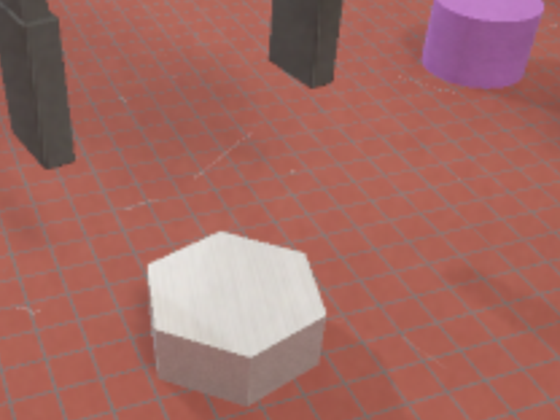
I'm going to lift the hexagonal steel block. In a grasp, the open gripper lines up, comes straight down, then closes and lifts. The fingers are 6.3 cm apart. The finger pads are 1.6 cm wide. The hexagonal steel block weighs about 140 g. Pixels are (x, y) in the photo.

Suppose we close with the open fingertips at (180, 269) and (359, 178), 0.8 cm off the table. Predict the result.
A finger hits the hexagonal steel block on the way in.
